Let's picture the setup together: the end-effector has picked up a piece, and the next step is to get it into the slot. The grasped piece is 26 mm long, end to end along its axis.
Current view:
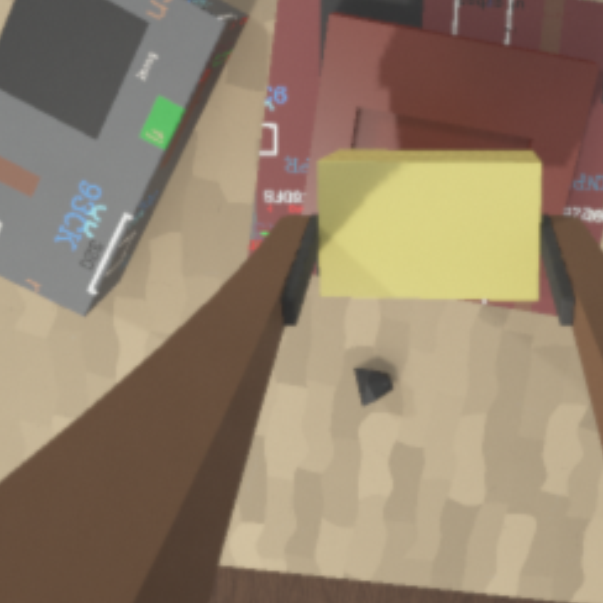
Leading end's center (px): (435, 210)
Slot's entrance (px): (434, 178)
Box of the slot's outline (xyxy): [340, 106, 532, 245]
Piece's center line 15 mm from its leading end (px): (431, 221)
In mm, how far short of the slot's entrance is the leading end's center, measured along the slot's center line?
Unclear at this size: probably 28 to 51 mm. A closer look would settle it.
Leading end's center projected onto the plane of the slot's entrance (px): (435, 174)
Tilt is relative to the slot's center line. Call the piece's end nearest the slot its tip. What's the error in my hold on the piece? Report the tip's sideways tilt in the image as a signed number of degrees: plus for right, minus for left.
3°
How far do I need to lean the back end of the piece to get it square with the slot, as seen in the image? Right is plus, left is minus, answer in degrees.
3°
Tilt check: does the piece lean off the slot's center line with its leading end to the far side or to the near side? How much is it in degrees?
8° to the far side
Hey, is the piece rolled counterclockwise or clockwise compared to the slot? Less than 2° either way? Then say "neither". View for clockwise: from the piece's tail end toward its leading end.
Counterclockwise
